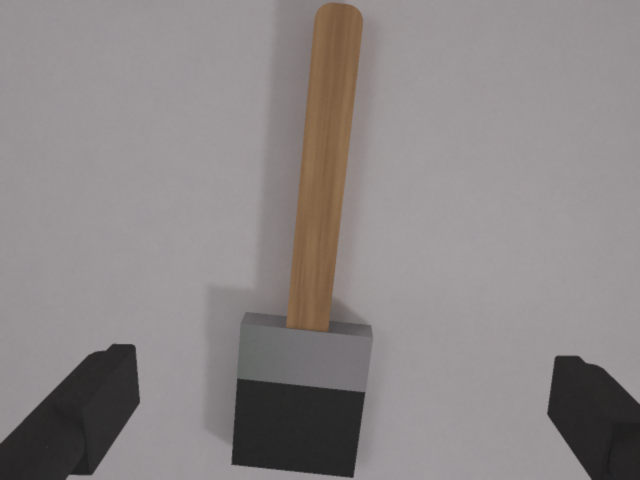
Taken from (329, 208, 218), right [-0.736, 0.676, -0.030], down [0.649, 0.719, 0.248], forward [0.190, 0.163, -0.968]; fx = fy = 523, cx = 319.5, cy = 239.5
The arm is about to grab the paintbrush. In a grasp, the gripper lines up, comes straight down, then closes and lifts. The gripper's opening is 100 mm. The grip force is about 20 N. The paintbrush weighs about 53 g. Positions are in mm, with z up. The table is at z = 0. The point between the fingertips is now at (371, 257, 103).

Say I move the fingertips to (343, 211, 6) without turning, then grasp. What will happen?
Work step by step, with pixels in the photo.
Open fingertips: (190, 134) and (441, 138)
Their height above the table: 6 mm
Way in: clear.
The fingers overlap it by 6 mm from their tips.
Width at the pads: 18 mm
Once gripped, the pads press on it head-on.
Weight: about 53 g
Center of mass: (308, 317), 78 mm horizontally from the middle of where it's gripped
The pads can hold that.
Answer: It's held firmly, and lifts cleanly.

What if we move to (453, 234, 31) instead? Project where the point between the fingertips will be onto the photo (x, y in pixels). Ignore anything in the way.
(148, 372)

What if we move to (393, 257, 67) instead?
(289, 362)

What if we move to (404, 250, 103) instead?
(227, 438)
